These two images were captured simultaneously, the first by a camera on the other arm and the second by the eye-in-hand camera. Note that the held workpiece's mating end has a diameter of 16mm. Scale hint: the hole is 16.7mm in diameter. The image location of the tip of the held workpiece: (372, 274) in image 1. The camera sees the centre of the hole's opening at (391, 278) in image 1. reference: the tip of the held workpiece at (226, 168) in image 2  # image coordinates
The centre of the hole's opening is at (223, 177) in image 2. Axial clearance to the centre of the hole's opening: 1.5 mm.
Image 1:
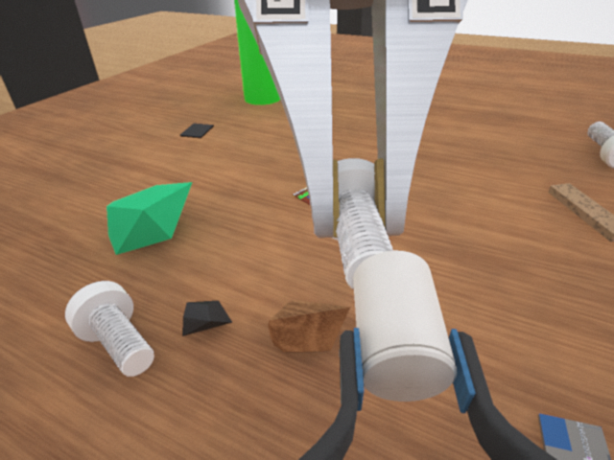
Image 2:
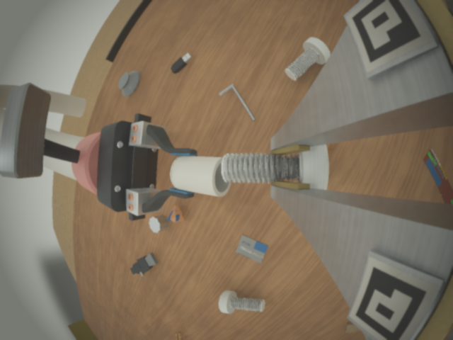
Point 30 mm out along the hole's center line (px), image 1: (380, 212)
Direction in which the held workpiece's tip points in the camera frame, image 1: [0.04, 0.53, -0.85]
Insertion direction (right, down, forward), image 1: [-0.03, 0.65, -0.76]
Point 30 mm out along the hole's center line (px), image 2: (277, 182)
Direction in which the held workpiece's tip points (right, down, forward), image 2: [-0.94, 0.00, 0.35]
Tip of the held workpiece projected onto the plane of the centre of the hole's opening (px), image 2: (224, 167)
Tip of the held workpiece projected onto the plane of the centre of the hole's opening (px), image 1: (373, 278)
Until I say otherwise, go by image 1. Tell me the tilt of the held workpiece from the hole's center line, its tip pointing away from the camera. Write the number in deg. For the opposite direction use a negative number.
-7
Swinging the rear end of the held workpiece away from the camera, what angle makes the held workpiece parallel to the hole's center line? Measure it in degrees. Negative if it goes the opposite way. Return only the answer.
-7
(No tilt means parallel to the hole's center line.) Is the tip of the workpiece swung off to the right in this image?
Yes.
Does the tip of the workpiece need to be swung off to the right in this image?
No.
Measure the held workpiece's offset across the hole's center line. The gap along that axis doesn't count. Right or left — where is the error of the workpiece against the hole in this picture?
Left
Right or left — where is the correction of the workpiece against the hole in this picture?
Right
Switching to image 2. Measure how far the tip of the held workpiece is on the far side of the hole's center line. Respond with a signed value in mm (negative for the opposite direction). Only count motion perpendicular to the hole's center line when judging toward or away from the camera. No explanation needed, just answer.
0
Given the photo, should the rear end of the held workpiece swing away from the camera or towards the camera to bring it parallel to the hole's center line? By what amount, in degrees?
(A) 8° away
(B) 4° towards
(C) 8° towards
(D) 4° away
C
